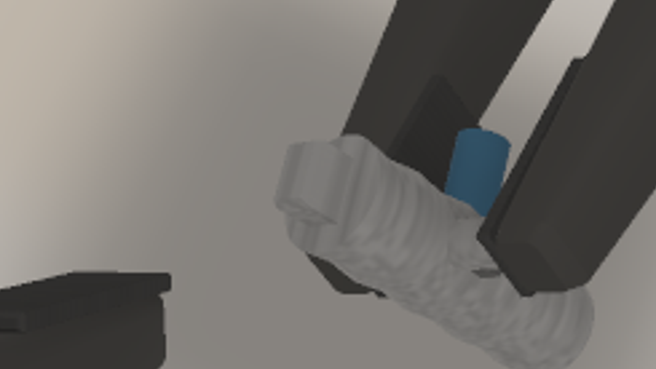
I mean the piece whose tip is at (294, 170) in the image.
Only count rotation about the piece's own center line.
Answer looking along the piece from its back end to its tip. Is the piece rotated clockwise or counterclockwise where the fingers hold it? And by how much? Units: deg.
clockwise, 2°
